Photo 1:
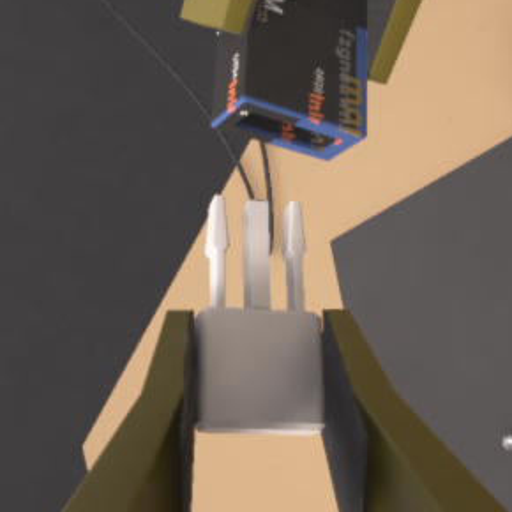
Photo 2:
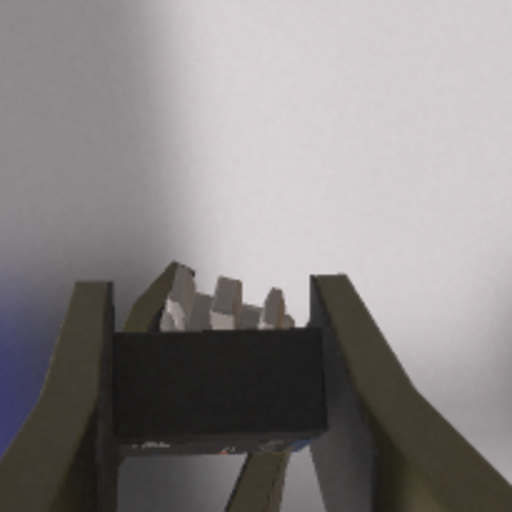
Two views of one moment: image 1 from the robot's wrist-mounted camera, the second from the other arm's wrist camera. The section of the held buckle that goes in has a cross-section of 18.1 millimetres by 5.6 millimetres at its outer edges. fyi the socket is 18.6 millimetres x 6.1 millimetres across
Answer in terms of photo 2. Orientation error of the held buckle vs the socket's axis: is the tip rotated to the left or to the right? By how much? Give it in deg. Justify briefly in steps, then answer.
Tip at (226, 295)
20 mm back along its center line: (227, 322)
If it were straight, that would be at (219, 319)
The difference has a component of 7.7 px to the right
At about 6.03 px/mm, that's 7.7 / 6.03 = 1.3 mm
Its rear end leans asin(1.3 / 20) = 4° that way, so its tip points to the left
=> 4 degrees left
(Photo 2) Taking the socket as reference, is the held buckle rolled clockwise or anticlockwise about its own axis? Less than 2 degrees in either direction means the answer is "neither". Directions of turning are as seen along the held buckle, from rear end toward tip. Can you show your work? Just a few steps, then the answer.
Across its tip, its midline runs from (173, 282) to (279, 307)
Matched to the socket, that would run from (171, 297) to (280, 292)
So it's rolled about 16° anticlockwise
=> Anticlockwise
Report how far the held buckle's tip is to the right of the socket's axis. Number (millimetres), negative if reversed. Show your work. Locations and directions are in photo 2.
Tip at (226, 295), socket at (208, 411)
Gap along the axis ≈ 6.3 mm
Pushed straight in, it lands at (228, 286)
Its miss has a component of 21.4 px to the right
Scale that way ≈ 7.01 px/mm
Offset = 21.4 / 7.01 = 3.1 mm
=> 3.1
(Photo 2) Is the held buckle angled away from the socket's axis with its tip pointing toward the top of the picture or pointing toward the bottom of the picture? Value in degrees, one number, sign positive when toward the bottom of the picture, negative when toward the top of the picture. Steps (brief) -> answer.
Tip at (226, 295)
20 mm back along its center line: (227, 322)
If it were straight, that would be at (219, 319)
The difference has a component of 3.4 px toward the bottom of the picture
At about 6.01 px/mm, that's 3.4 / 6.01 = 0.6 mm
Its rear end leans asin(0.6 / 20) = 2° that way, so its tip points toward the top of the picture
=> -2
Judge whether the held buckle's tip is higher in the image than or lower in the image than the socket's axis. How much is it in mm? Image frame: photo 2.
17.8 mm higher
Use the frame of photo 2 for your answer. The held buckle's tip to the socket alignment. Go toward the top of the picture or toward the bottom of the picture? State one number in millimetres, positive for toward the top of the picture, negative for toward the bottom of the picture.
-17.8
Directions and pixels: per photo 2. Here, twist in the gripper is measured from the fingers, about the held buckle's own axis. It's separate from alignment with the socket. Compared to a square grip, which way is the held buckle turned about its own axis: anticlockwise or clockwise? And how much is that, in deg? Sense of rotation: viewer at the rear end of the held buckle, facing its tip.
11 degrees clockwise
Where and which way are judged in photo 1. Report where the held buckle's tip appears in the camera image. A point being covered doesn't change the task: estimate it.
(254, 204)
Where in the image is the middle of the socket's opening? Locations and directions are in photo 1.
(289, 133)
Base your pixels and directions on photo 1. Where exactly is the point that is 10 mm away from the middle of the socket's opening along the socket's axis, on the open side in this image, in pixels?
(287, 186)
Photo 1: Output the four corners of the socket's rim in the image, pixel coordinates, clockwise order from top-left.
(233, 126), (250, 111), (344, 140), (324, 153)
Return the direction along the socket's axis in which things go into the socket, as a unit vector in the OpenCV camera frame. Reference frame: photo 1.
[0.07, -0.92, 0.39]
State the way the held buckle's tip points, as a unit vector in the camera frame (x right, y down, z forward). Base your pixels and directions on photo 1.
[0.00, -0.92, 0.39]
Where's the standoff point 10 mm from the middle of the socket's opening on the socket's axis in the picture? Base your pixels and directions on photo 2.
(205, 419)
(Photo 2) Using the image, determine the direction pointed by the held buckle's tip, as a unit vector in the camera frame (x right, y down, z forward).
[-0.05, -0.35, -0.93]
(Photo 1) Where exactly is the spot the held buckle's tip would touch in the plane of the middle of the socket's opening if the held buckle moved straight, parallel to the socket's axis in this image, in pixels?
(256, 173)
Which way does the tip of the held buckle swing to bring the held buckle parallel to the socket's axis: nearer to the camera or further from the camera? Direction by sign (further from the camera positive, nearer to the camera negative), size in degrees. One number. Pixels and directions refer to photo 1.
0
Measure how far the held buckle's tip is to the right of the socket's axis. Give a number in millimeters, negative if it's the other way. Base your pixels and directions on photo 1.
-5.6
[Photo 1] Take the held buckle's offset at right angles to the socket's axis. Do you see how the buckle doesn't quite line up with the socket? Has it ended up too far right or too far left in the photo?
It's ended up too far left.
